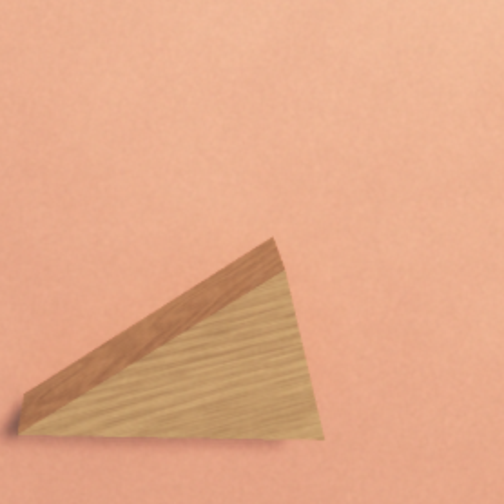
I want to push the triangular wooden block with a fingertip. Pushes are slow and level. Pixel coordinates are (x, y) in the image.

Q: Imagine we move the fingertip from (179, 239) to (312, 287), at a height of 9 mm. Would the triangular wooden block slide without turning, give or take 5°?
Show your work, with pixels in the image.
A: In the image, it goes mostly right.
The center of mass is at (203, 365). Projected to the push's height, it's at (202, 359).
The push's line passes above the center of mass.
Pushing right, above the center of mass, turns it clockwise.
Answer: No
